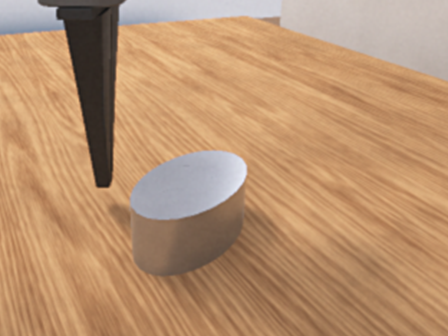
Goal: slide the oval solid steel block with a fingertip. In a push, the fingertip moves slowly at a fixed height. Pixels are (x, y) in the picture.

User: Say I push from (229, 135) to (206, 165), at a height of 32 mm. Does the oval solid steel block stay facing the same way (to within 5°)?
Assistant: Yes
